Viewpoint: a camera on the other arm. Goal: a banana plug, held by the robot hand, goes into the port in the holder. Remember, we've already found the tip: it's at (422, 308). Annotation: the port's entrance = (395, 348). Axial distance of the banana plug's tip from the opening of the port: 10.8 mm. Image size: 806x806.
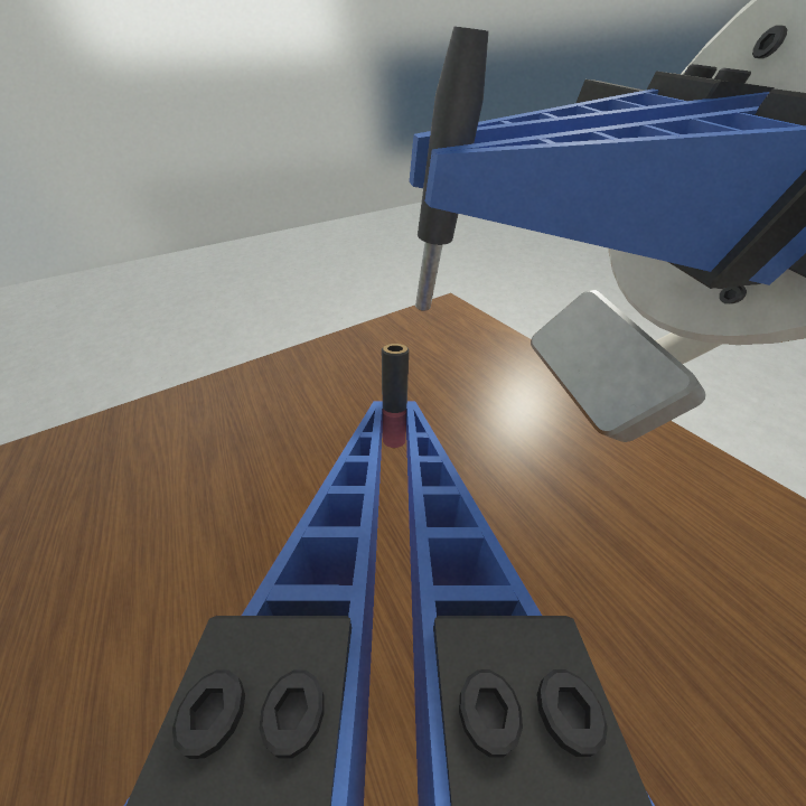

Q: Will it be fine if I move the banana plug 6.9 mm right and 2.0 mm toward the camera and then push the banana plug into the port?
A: Not yet. That move goes the wrong way. Swing the banana plug's rear end 4.8° left and 18.0° away from the camera, pivoting on its tip. Shift the banana plug 6.9 mm left and 2.0 mm toward the camera. Then guide it straight in.
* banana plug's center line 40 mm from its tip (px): (459, 93)
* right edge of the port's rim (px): (403, 348)
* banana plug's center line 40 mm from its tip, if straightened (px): (435, 98)
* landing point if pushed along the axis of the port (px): (420, 346)
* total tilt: 18.7°
